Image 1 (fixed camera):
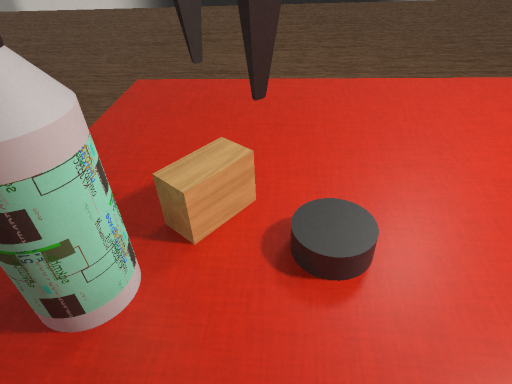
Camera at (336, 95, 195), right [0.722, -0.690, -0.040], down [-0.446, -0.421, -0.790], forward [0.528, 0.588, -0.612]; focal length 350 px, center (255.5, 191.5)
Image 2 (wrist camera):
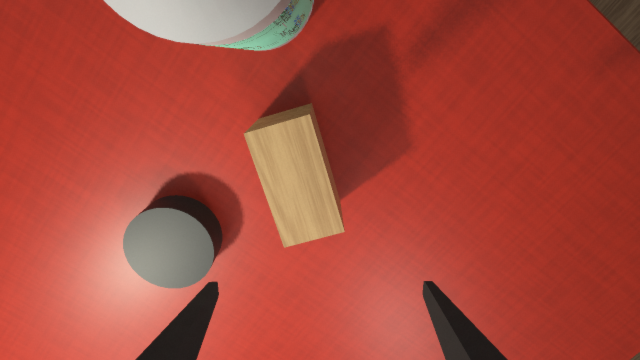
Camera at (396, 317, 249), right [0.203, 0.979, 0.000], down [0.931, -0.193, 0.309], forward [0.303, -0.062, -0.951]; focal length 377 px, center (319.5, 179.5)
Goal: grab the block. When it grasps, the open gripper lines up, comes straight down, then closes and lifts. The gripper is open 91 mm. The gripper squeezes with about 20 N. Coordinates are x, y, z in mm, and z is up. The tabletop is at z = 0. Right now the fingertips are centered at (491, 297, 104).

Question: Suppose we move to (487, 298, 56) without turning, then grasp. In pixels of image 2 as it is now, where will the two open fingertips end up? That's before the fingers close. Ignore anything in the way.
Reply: (238, 230) and (400, 230)

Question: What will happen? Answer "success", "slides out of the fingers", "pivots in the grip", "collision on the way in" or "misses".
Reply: misses

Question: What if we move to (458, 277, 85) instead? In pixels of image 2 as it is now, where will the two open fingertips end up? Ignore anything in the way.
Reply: (166, 211) and (360, 210)
